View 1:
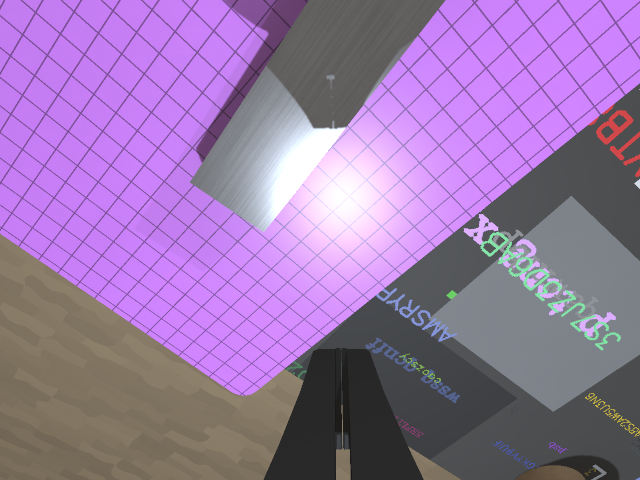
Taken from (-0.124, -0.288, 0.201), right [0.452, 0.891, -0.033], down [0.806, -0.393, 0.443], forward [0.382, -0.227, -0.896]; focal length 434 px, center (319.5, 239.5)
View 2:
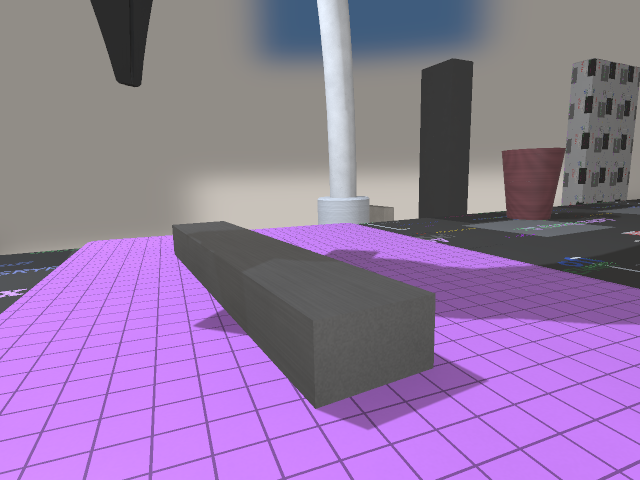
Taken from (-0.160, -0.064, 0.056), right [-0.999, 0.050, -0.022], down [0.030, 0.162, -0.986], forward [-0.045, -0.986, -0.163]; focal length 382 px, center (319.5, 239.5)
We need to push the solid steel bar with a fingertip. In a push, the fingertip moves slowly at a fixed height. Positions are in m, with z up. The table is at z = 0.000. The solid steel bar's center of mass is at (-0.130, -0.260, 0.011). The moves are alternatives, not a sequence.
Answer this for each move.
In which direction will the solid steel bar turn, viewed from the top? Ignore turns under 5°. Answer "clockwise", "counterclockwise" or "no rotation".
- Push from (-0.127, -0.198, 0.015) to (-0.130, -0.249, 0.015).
counterclockwise
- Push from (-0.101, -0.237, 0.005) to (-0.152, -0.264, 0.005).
counterclockwise
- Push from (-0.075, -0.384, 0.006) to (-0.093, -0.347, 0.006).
no rotation
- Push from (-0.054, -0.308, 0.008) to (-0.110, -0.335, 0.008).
clockwise
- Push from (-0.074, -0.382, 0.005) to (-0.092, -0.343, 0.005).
no rotation
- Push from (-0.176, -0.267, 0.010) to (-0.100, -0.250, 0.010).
clockwise
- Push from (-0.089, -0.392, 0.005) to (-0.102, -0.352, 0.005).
no rotation
